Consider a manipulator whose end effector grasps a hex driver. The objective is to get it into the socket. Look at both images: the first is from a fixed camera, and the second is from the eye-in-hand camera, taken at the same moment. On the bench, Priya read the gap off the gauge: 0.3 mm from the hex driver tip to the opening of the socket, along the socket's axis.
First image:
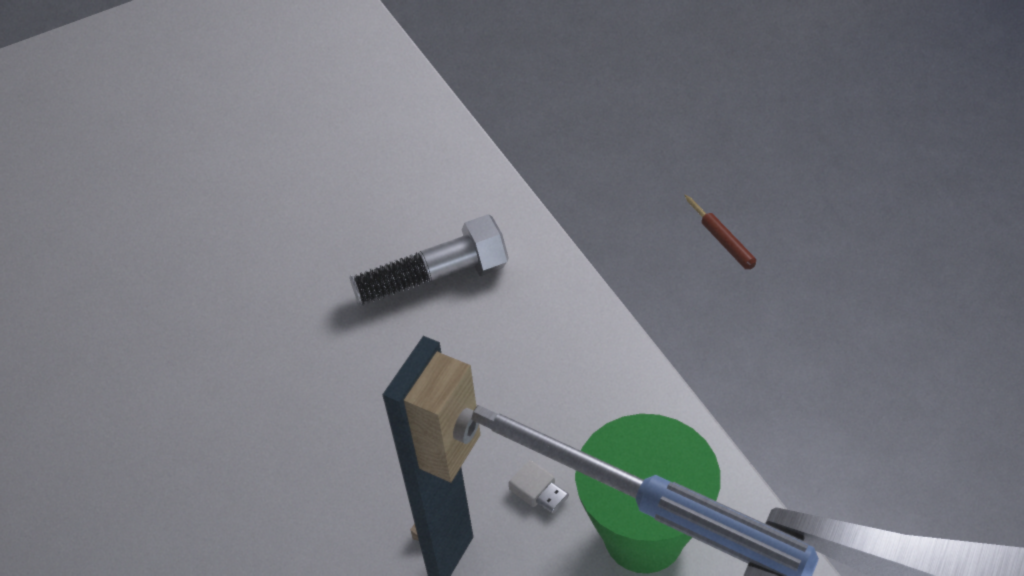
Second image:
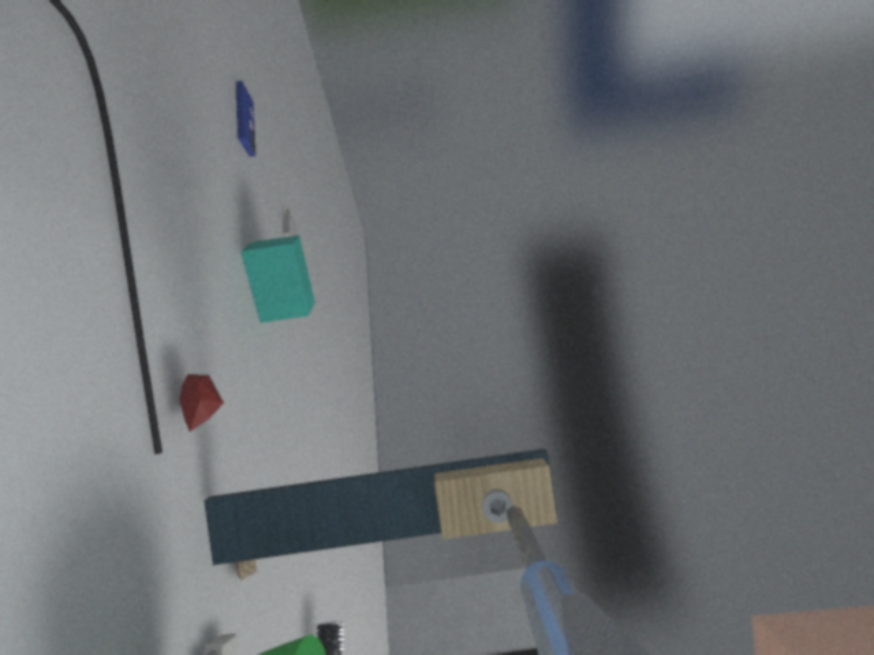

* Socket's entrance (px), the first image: x=471, y=428
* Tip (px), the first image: x=475, y=412
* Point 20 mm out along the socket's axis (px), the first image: x=514, y=446
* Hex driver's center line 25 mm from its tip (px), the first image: x=528, y=437
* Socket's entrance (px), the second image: x=497, y=507
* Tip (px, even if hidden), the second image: x=514, y=513
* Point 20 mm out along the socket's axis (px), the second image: x=502, y=522
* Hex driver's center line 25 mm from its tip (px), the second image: x=521, y=530
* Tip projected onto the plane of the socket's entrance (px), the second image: x=514, y=513
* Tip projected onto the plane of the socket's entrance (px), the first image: x=474, y=412

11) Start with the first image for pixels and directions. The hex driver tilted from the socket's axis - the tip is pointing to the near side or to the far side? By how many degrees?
Far side, 1°

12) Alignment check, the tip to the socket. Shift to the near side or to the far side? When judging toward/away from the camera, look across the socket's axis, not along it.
Far side

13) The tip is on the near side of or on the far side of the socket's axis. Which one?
Near side

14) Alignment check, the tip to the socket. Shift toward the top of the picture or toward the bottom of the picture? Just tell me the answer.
Down

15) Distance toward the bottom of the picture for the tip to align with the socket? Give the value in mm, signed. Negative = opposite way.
6.4

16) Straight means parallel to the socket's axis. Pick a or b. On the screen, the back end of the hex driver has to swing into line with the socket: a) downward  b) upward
b

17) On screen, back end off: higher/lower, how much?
Lower, 2°
